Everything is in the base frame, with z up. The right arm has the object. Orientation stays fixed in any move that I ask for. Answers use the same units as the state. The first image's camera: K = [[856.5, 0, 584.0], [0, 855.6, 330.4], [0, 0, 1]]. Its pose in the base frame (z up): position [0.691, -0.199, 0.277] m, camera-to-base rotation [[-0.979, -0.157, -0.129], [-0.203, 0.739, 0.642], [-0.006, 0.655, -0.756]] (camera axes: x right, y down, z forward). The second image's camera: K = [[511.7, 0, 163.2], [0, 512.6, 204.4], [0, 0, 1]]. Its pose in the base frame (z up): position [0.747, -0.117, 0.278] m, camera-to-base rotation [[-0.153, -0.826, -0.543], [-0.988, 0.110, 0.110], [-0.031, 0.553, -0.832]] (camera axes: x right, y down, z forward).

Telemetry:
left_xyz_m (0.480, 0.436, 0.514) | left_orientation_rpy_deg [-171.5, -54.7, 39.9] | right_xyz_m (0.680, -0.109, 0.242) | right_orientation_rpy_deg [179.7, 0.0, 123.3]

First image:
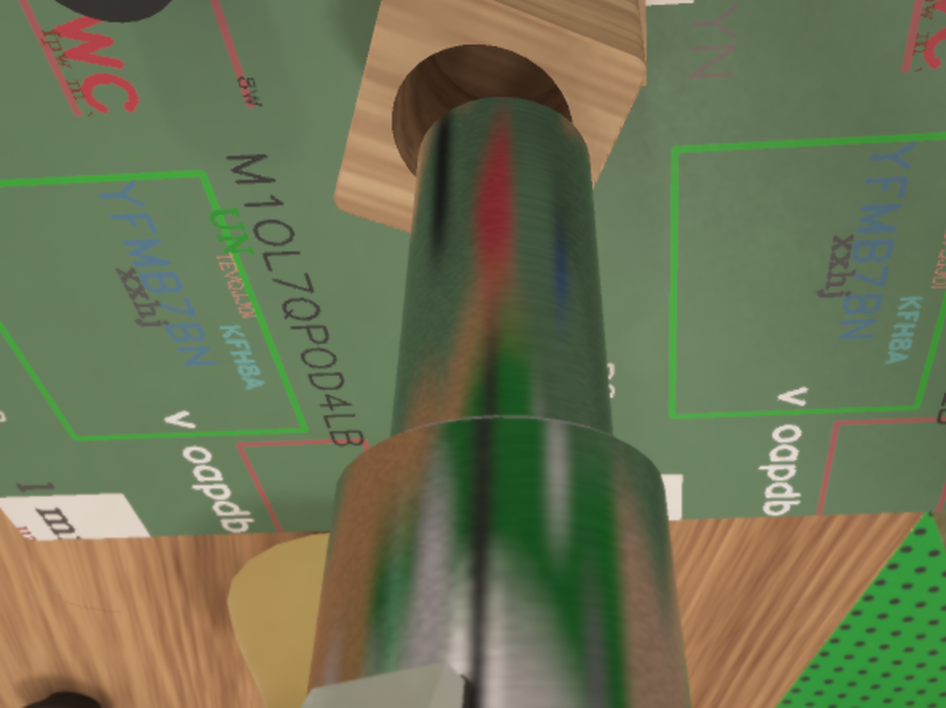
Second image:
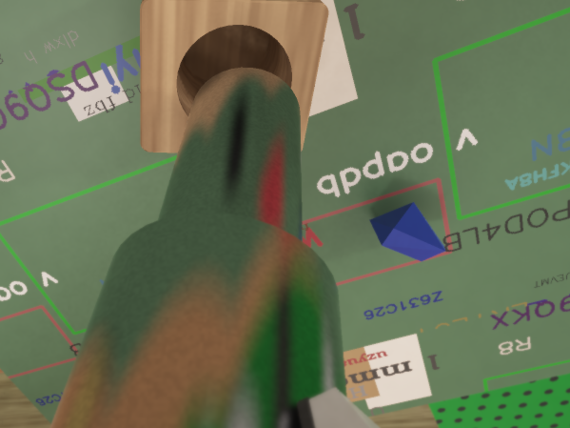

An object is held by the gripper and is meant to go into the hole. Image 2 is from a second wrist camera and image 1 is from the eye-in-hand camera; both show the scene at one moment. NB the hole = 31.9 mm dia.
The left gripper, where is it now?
(0.480, 0.436, 0.514)
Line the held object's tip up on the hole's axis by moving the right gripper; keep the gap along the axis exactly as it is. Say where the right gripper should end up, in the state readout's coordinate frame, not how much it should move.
(0.685, -0.108, 0.242)
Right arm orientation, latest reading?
[179.7, 0.0, 123.3]
